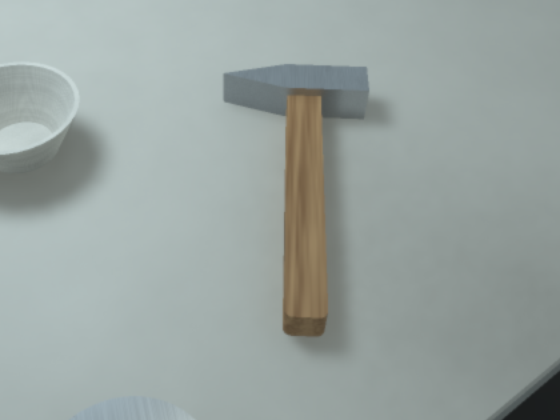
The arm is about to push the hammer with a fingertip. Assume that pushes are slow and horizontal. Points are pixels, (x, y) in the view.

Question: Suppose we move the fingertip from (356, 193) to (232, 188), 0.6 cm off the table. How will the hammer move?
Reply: It slides, and turns clockwise by about 35° (seen from above).

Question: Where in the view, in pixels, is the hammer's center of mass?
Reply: (307, 101)

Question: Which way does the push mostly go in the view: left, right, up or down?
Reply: left
